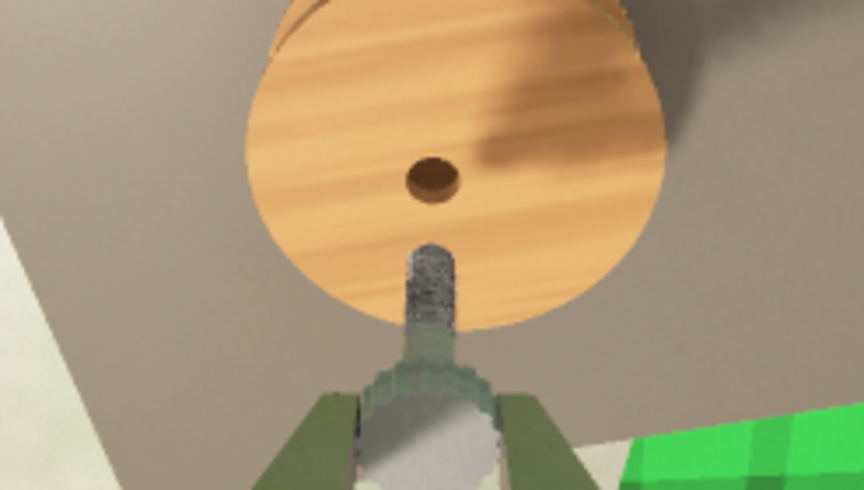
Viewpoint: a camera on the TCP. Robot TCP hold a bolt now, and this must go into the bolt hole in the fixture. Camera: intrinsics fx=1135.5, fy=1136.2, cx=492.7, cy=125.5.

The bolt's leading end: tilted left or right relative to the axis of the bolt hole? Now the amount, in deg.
0°
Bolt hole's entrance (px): (433, 181)
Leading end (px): (431, 262)
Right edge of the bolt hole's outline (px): (460, 181)
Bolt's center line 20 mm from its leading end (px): (429, 370)
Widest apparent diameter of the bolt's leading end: 47 px
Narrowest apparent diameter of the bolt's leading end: 39 px
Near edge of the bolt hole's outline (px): (433, 157)
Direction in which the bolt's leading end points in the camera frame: [-0.04, -0.46, 0.88]
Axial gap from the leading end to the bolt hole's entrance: 21.1 mm
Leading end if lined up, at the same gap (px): (431, 269)
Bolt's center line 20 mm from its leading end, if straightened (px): (429, 370)
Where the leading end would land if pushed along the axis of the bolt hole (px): (433, 175)
